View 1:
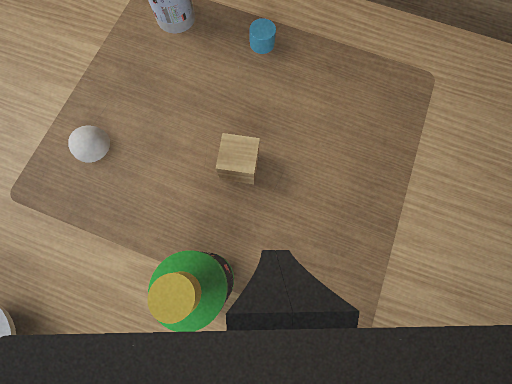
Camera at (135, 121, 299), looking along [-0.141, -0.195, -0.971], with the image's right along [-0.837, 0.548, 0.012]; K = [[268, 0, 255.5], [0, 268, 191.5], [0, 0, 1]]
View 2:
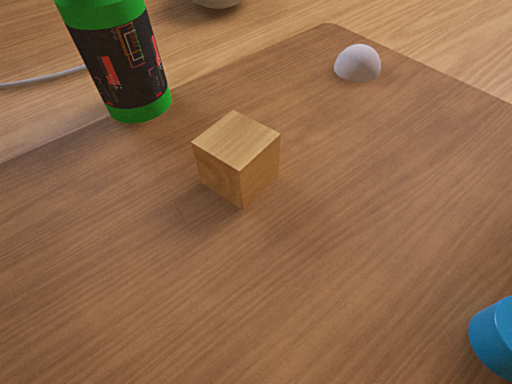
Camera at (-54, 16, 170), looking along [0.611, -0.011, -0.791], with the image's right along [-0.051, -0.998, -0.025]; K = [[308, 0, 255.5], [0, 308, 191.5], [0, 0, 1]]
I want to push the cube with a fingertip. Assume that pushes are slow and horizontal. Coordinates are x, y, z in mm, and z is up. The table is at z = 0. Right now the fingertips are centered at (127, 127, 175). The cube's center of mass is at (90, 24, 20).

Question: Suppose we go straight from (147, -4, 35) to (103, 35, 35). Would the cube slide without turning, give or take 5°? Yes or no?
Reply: No
